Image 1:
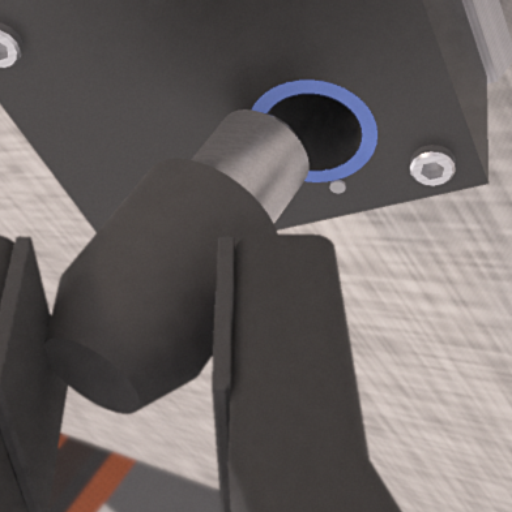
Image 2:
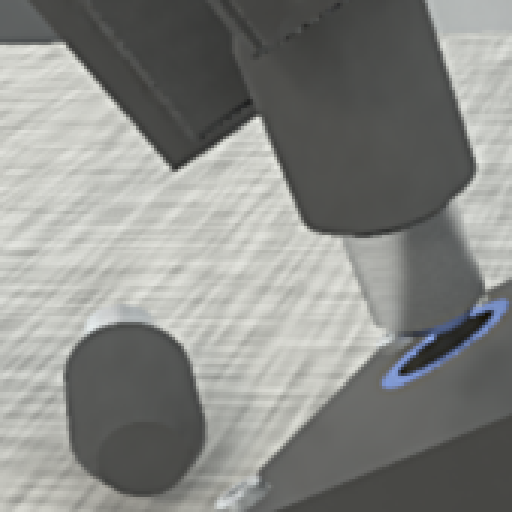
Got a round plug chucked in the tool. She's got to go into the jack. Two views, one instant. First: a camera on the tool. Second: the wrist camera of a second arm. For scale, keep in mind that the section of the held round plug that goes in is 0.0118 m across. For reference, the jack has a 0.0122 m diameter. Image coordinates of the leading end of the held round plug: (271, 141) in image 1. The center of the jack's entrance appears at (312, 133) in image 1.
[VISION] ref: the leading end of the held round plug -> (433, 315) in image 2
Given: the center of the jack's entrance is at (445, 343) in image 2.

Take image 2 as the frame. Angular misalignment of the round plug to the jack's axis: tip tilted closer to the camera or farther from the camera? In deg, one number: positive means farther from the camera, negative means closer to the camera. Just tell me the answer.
18
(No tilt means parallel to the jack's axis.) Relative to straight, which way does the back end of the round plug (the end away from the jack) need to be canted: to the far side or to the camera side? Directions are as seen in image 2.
Far side
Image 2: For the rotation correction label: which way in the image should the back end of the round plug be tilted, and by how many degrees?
Left, 13°
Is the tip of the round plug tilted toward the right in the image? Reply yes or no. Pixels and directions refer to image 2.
no
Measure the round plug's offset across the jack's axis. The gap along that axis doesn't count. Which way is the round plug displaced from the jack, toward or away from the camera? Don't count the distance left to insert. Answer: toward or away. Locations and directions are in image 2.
toward
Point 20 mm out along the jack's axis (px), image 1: (294, 251)
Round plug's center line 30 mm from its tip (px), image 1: (132, 322)
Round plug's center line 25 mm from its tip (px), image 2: (349, 80)
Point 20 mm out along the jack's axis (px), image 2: (333, 179)
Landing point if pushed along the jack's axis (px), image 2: (455, 347)
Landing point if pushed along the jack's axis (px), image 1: (275, 120)
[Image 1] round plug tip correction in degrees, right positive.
-21
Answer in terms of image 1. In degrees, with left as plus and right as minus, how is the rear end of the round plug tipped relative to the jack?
+21°
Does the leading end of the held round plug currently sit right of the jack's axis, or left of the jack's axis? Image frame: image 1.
Left
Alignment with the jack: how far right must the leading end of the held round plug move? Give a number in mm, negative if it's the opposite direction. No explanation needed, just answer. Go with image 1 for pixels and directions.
4.6
